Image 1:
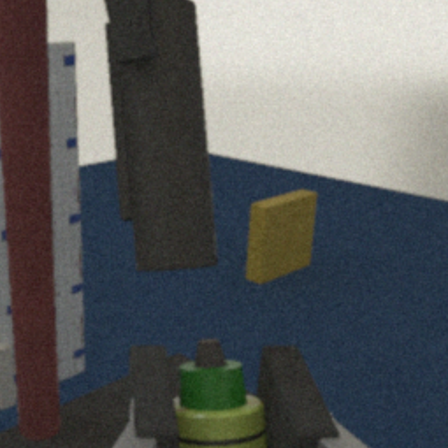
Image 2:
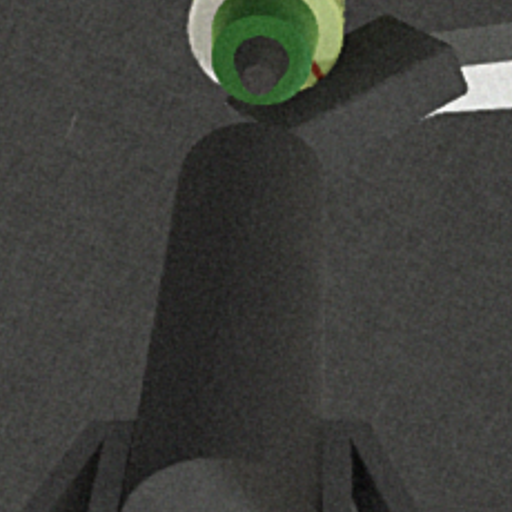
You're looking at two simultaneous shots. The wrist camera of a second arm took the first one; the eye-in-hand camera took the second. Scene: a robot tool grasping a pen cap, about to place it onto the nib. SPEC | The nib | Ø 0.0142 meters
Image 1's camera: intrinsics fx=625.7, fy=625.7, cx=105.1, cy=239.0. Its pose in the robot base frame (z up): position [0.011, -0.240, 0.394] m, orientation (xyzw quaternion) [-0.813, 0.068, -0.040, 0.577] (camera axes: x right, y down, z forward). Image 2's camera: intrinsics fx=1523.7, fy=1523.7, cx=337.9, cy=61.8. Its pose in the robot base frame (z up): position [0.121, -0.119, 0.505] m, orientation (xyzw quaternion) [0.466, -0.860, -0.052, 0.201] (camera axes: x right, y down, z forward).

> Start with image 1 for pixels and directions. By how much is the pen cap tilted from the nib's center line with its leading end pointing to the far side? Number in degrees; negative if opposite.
1

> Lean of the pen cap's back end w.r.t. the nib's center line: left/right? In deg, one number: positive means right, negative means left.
-1

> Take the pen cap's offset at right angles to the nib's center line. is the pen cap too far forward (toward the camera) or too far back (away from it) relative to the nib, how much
too far back, 1.0 mm

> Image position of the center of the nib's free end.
(208, 340)

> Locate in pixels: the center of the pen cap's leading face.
(177, 268)

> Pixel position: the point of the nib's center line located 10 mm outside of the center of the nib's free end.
(205, 292)

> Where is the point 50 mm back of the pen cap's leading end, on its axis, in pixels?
(157, 36)

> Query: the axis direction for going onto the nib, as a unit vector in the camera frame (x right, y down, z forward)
[0.07, 1.00, -0.03]

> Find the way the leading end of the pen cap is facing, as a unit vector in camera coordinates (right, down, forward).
[0.08, 1.00, -0.01]

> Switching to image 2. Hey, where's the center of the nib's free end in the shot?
(258, 80)

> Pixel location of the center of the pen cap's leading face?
(252, 185)

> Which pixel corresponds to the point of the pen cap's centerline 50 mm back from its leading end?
(224, 490)

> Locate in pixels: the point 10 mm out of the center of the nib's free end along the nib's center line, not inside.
(252, 120)

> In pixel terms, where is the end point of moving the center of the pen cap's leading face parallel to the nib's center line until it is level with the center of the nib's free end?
(261, 119)

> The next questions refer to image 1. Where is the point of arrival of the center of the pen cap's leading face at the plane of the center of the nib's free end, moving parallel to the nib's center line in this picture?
(182, 341)

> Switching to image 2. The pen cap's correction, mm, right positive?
-1.1 mm

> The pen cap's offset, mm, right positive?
1.1 mm
